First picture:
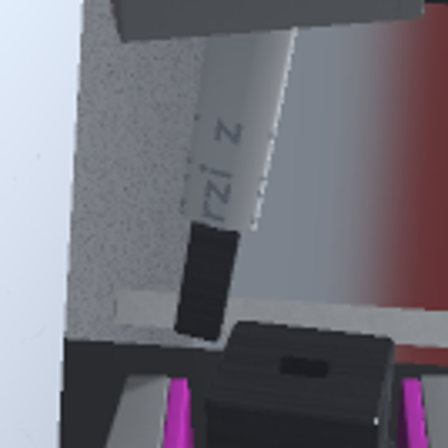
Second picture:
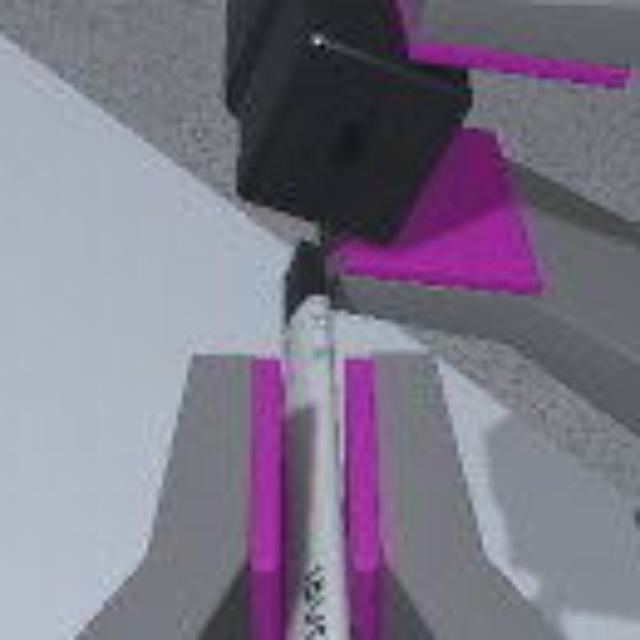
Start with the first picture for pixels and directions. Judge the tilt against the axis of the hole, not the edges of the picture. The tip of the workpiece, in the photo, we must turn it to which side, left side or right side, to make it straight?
right
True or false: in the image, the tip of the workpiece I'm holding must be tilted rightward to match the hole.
True
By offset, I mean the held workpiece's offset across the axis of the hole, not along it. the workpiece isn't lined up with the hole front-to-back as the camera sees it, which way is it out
back, away from the camera
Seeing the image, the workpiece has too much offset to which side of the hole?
The left
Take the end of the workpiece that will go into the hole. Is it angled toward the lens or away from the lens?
Toward the lens
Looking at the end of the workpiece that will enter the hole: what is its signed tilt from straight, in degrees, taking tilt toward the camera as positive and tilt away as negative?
2°
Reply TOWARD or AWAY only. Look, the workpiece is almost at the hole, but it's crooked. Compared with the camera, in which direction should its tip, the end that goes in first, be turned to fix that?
AWAY
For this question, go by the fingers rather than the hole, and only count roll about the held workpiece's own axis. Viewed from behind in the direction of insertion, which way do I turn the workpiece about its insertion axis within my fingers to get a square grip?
Anticlockwise
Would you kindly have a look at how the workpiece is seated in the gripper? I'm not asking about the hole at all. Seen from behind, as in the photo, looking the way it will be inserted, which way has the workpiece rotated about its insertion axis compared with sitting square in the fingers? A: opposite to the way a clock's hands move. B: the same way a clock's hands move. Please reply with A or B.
B
